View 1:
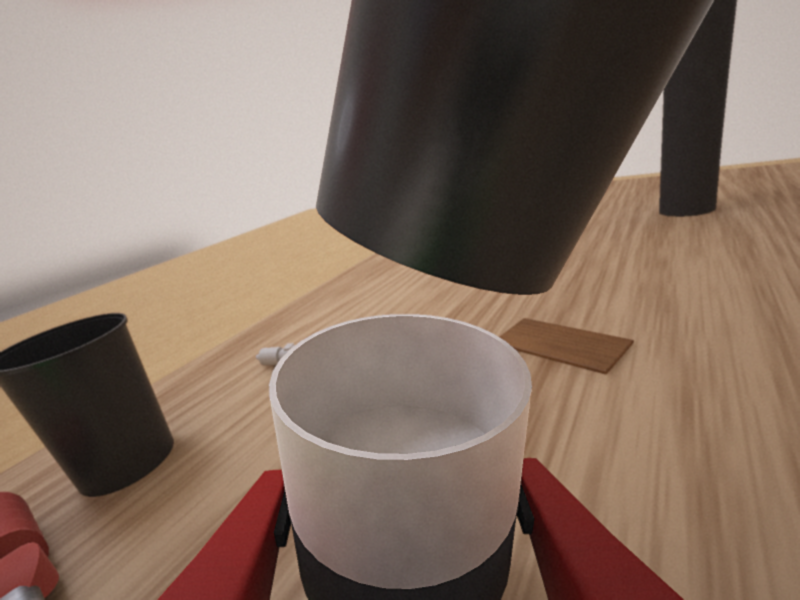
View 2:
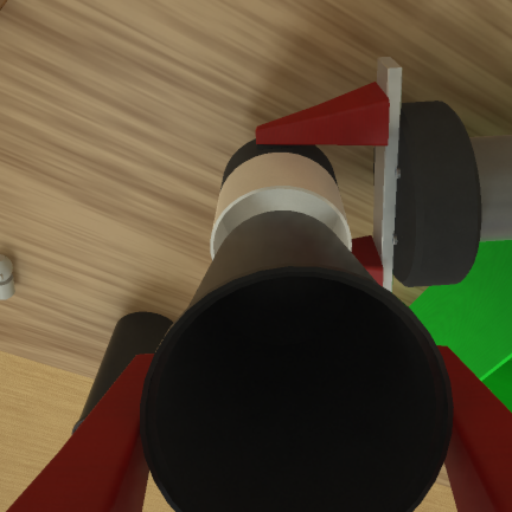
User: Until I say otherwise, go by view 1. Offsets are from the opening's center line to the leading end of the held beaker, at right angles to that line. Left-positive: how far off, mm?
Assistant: -8 mm
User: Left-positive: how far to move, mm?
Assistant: 8 mm
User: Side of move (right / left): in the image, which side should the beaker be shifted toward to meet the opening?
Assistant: Left
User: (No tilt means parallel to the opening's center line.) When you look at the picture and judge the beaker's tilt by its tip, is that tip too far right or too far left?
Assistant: The tip is too far left.
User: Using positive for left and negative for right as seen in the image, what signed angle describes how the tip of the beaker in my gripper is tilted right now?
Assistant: 19°
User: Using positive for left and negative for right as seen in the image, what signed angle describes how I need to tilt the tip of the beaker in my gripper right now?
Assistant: -19°
